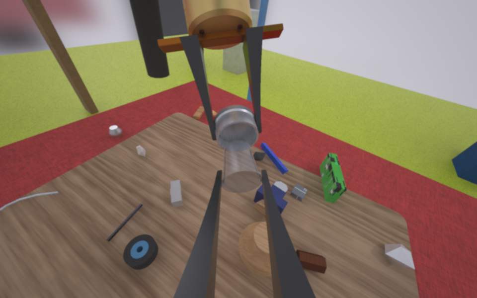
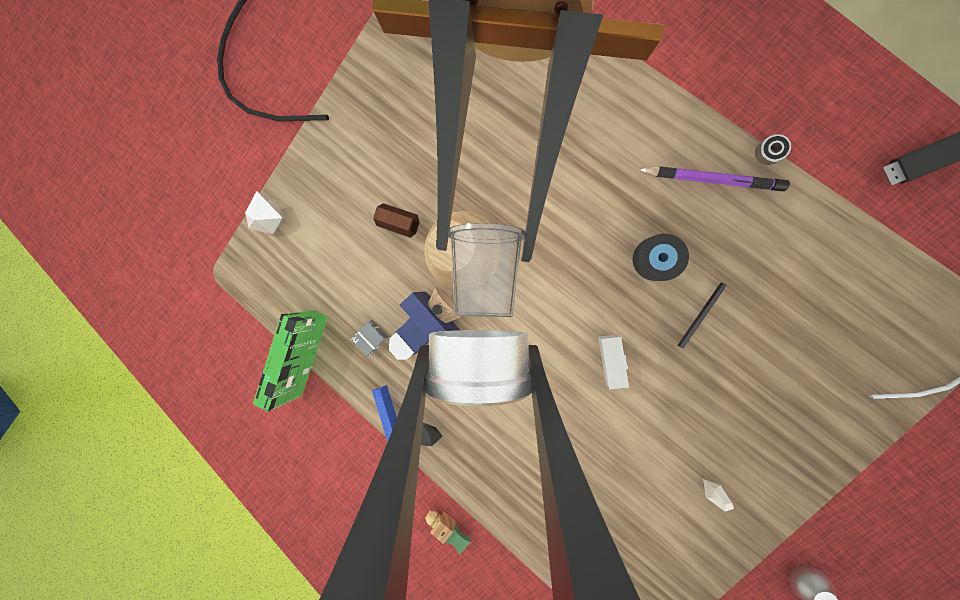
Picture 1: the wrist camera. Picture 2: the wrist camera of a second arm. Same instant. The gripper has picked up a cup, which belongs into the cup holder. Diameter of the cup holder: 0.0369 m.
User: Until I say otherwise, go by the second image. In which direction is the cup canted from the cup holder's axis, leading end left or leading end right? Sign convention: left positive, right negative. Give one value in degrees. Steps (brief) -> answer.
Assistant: Leading end at [483, 315]
30 mm back along its center line: [485, 246]
If it were straight, that would be at [483, 246]
The difference has a component of 2.4 px right
At about 2.29 px/mm, that's 2.4 / 2.29 = 1.0 mm
Its tail end leans asin(1.0 / 30) = 2° that way, so its leading end points left
Answer: +2

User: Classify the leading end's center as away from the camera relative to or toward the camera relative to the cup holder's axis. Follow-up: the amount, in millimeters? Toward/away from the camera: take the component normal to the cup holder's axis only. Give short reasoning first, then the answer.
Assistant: The second image: leading end at [483, 315], cup holder at [478, 333]
The first image: leading end at [237, 149], cup holder at [237, 138]
Let g be the gap along the axis, d the offset away from the second image's camera, and s the offset to the right in the second image
s ≈ 2.2 mm
In the second image it looks 7.6 mm out along the axis: 1.0 g + 0.07 d = 7.6
In the first image it looks 10.7 mm out along the axis: 0.71 g + 0.7 d - 0.05 s = 10.7
Solving: g = 7.0 mm, d = 8.3 mm
Answer: Away, 8.3 mm
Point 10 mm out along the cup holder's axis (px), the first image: [239, 145]
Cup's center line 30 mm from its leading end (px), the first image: [241, 176]
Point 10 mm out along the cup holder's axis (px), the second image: [478, 308]
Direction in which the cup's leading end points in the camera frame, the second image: [-0.03, 1.00, -0.01]
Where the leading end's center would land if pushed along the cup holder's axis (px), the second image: [483, 331]
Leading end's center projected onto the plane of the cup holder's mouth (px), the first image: [236, 144]

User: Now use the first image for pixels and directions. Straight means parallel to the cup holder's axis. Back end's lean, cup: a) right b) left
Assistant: b
